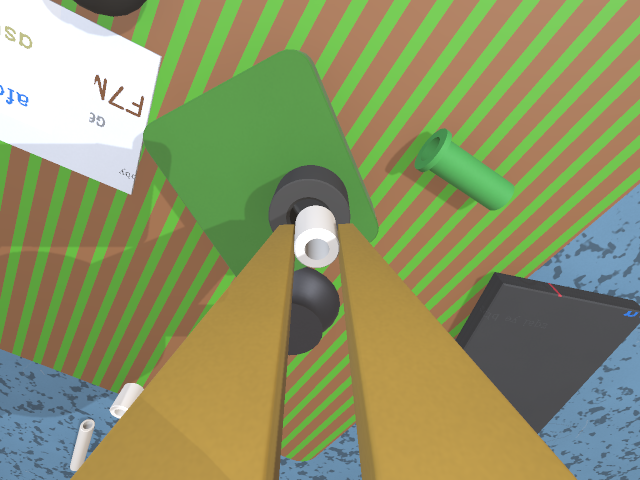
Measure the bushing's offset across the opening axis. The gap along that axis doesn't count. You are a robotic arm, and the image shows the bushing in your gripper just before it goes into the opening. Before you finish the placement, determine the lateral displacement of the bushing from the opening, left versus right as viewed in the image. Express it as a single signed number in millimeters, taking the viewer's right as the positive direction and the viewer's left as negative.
+2 mm

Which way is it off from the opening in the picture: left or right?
Right

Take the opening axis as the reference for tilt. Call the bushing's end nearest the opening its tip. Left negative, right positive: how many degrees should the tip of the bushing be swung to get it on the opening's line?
4°

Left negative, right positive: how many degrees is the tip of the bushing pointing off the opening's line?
-4°

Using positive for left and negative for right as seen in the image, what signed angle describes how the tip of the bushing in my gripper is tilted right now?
4°
